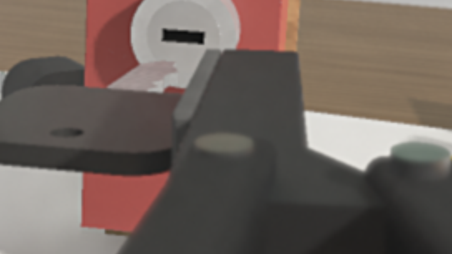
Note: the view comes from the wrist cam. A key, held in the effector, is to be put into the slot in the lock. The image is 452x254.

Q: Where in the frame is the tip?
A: (168, 66)
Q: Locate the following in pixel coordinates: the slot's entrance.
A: (183, 36)
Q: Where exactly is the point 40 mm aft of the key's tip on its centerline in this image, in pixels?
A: (79, 134)
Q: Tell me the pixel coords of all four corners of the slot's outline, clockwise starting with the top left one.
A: (162, 28), (205, 31), (204, 44), (161, 41)
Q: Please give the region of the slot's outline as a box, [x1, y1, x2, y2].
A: [161, 28, 205, 44]
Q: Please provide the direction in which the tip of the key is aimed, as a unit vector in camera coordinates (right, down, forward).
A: [0.24, -0.20, 0.95]
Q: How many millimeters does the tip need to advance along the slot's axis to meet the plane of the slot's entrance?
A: Hard to tell from nearly end-on: roughly 17 to 36 mm. A side view would settle it.
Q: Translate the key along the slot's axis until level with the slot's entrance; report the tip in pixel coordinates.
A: (186, 39)
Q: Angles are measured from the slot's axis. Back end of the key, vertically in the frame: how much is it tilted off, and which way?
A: 2°, up
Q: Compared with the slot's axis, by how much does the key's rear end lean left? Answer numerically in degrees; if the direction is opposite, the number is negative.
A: 7
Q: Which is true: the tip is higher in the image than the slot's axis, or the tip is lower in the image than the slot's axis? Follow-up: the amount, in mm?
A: Lower, 0.5 mm
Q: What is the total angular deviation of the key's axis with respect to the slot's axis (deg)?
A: 7°
